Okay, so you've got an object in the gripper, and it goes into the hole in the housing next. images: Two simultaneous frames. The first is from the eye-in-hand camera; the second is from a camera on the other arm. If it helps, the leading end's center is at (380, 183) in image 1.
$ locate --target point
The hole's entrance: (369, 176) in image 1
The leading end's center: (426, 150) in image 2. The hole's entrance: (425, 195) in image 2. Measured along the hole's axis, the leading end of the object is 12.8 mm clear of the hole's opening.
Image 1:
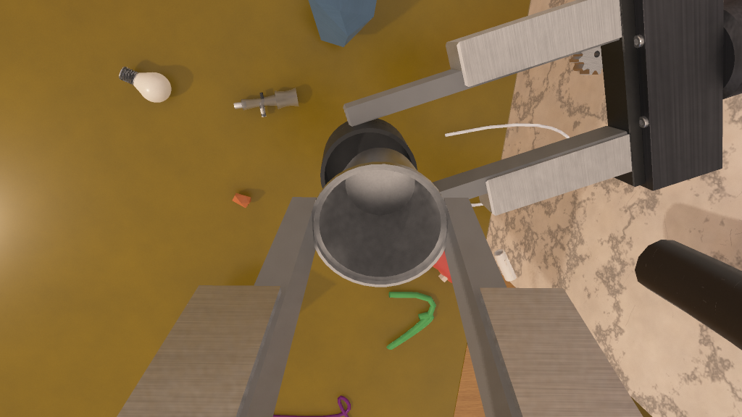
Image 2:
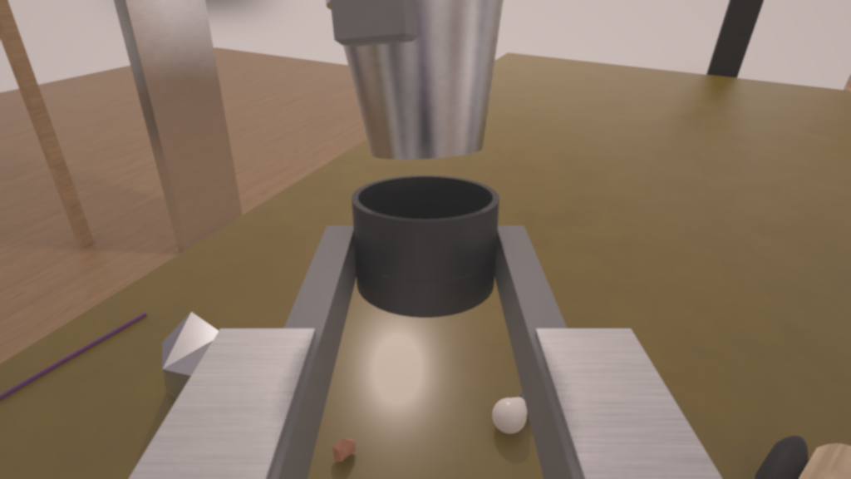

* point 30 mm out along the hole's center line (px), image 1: (374, 202)
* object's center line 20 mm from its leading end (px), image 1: (379, 206)
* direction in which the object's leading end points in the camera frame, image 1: [0.02, -0.44, 0.90]
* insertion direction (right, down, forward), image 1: [-0.06, -0.36, 0.93]
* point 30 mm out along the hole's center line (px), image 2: (425, 77)
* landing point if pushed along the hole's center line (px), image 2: (426, 199)
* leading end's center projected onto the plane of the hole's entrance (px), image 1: (377, 173)
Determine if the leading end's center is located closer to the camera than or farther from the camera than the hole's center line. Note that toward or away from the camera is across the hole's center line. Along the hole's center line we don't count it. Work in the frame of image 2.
closer
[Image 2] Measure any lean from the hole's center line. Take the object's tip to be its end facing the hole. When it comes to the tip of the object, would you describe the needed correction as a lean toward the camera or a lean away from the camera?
Away
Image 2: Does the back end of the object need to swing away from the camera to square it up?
No
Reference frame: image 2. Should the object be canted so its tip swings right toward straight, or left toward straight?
Left
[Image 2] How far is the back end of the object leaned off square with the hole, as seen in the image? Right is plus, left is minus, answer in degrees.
-3°
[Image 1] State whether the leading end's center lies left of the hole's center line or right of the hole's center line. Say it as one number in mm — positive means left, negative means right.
-3.6
